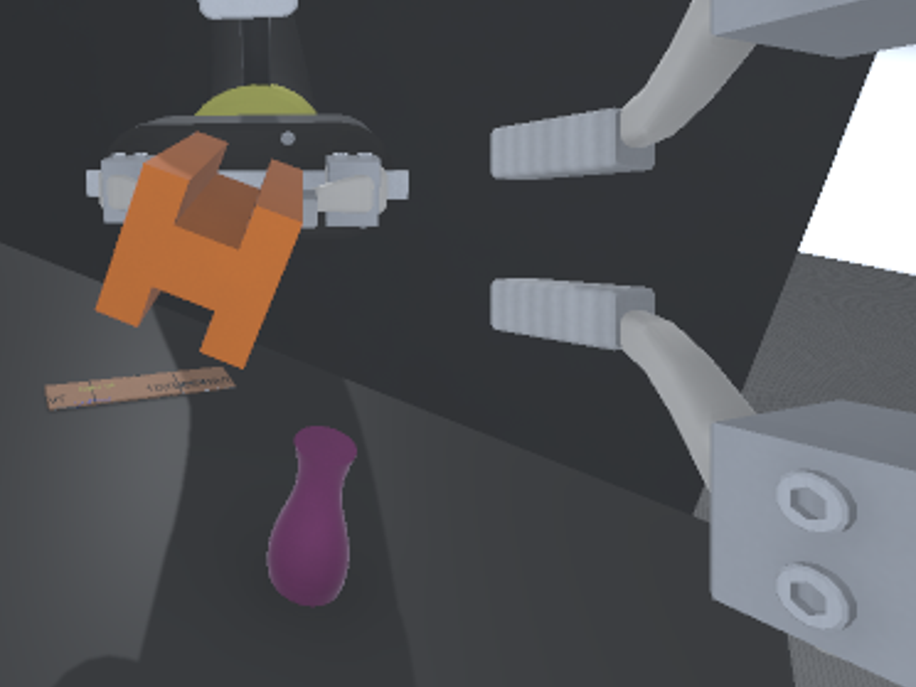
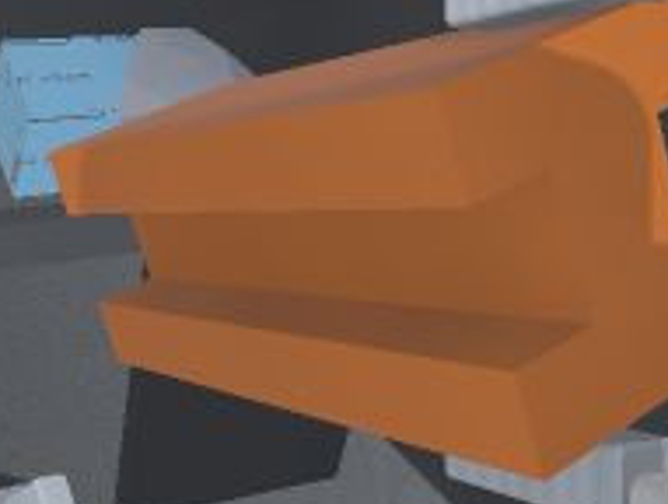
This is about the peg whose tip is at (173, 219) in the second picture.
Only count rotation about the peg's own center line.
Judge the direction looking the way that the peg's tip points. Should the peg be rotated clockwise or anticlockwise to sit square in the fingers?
Clockwise
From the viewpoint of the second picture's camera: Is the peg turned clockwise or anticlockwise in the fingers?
Anticlockwise
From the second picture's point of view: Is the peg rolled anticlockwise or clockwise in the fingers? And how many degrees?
20° anticlockwise
